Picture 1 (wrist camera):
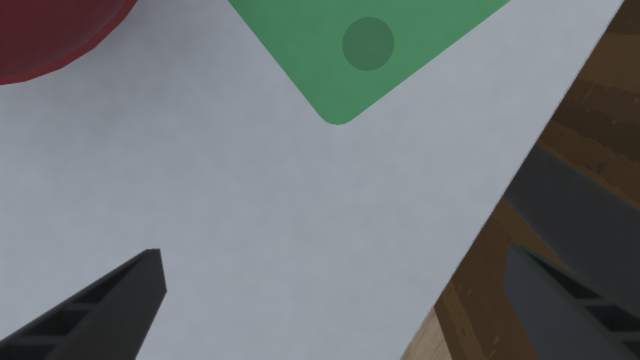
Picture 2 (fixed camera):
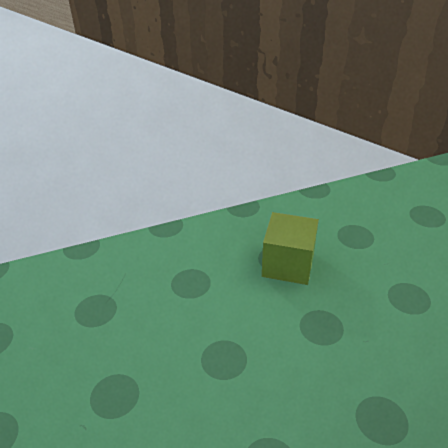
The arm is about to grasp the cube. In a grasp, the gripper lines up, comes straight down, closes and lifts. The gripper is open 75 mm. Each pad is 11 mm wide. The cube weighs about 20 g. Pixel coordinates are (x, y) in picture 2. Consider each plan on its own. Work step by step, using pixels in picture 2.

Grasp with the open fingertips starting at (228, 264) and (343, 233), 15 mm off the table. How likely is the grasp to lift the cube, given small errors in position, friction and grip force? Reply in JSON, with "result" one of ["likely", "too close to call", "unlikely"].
Way in: clear.
The fingers overlap it by 13 mm from their tips.
Width at the pads: 38 mm
Once gripped, the pads press on it head-on.
Weight: about 20 g
Center of mass: (289, 248), 2 mm horizontally from the middle of where it's gripped
The pads can hold that.
Answer: {"result": "likely"}

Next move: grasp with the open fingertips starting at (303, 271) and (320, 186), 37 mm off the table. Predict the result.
Way in: clear.
Between the pads: nothing. They close 8 mm short of it.
Answer: The fingers miss it, and close on air.

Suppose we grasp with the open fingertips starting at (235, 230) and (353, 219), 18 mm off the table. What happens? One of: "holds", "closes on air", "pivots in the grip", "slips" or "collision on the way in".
Way in: clear.
The fingers overlap it by 10 mm from their tips.
They meet a corner or a slope.
That's too steep for friction to hold.
Answer: slips

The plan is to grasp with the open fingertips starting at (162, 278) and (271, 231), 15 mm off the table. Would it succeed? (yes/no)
Way in: a finger hits the cube at (275, 213).
Answer: no

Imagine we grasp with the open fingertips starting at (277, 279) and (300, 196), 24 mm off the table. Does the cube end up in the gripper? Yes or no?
Way in: clear.
The fingers overlap it by 5 mm from their tips.
Width at the pads: 27 mm
Once gripped, the pads press on it head-on.
Weight: about 20 g
Center of mass: (289, 248), 1 mm horizontally from the middle of where it's gripped
The pads can hold that.
Answer: Yes

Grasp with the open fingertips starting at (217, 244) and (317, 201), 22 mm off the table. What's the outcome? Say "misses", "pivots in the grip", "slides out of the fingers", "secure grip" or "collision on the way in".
Way in: clear.
The fingers overlap it by 6 mm from their tips.
They meet a corner or a slope.
That's too steep for friction to hold.
Answer: slides out of the fingers
